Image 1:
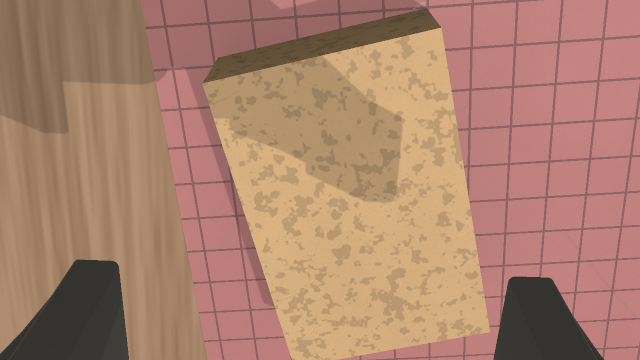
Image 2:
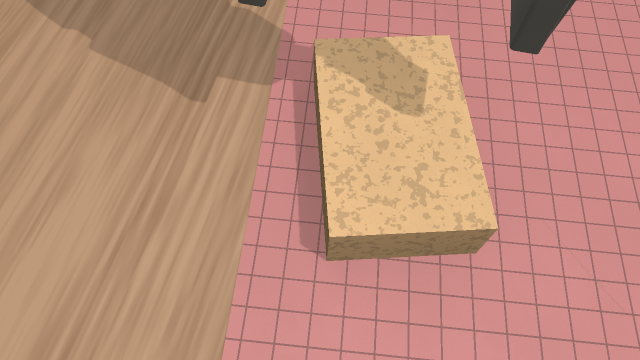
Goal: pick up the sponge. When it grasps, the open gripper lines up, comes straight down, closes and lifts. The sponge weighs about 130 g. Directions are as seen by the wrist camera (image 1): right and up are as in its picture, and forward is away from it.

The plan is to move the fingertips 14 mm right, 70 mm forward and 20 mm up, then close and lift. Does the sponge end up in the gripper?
Yes

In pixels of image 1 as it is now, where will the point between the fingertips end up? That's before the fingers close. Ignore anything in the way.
(359, 207)

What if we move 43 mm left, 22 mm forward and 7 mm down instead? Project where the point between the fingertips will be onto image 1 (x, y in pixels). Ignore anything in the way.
(133, 330)

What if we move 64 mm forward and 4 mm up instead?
(314, 260)

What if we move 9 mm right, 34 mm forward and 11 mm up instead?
(347, 246)
